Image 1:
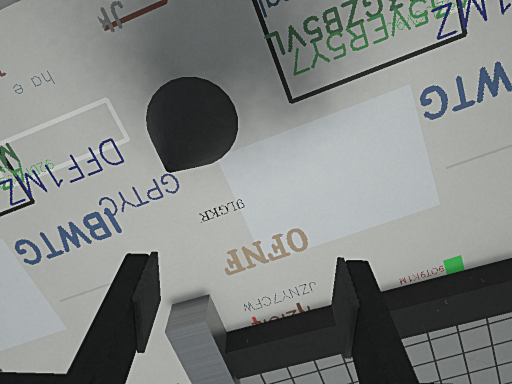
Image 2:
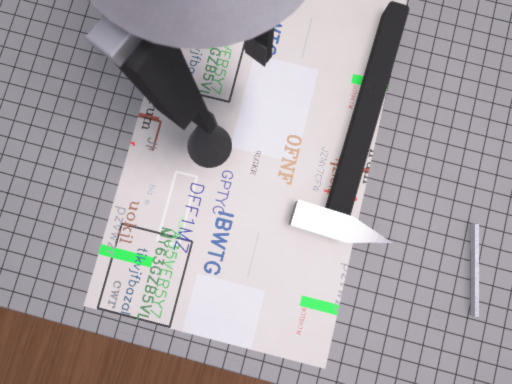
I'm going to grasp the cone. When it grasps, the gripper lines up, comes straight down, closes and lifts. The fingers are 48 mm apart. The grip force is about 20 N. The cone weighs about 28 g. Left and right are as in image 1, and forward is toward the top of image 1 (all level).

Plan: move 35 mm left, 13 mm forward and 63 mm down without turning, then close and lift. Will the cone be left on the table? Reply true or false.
false
